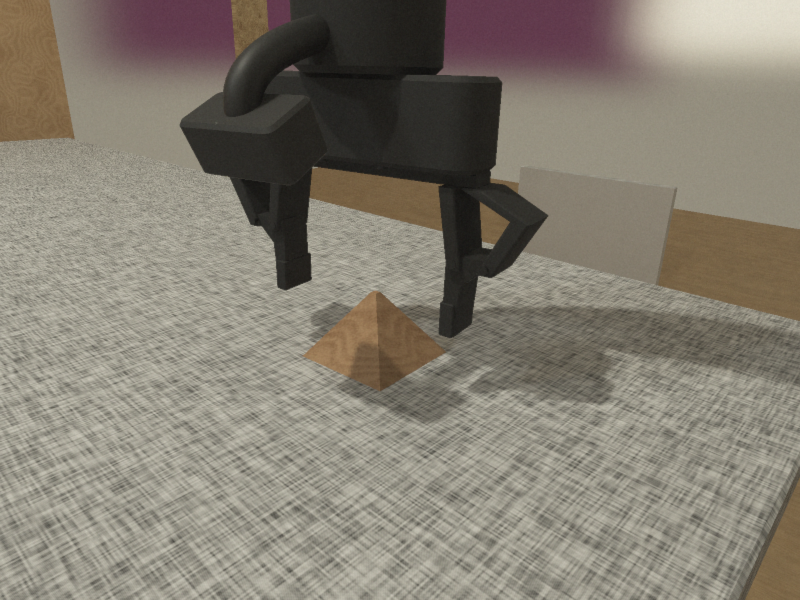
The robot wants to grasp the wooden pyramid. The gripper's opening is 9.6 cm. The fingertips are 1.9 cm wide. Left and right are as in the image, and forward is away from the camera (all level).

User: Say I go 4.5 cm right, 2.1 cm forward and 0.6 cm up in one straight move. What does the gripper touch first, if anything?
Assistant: Nothing
